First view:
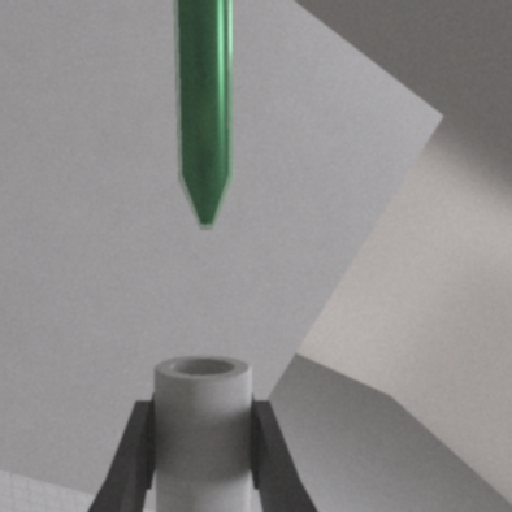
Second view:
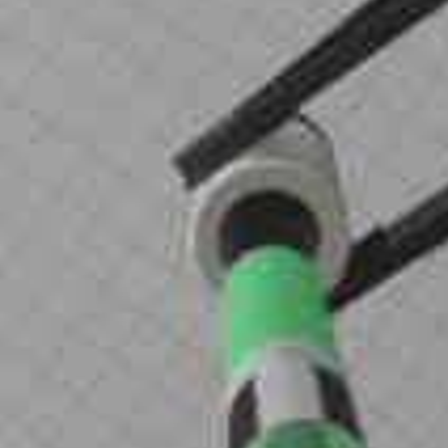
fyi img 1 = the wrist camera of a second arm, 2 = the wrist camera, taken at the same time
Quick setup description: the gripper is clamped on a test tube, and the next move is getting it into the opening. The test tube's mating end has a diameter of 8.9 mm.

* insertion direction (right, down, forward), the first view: [0.00, 0.98, 0.18]
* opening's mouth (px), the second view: (270, 240)
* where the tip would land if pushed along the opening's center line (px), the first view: (206, 367)
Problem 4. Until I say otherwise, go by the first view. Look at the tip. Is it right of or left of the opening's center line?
right
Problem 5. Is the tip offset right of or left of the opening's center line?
right
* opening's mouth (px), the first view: (202, 366)
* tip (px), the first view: (206, 228)
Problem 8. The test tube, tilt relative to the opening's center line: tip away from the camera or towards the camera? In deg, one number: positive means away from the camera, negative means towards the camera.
1
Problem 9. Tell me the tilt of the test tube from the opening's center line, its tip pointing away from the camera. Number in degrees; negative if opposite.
1
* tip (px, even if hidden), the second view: (269, 278)
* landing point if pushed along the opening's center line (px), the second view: (269, 233)
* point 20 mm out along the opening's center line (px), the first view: (202, 250)
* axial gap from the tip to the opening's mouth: 23.5 mm
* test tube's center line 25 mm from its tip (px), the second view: (279, 339)
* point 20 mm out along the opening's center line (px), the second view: (270, 278)
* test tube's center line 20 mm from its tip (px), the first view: (204, 102)
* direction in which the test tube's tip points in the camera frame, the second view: [-0.08, -0.17, 0.98]
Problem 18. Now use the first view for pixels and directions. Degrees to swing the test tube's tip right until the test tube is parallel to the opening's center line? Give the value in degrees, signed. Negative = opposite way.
-1
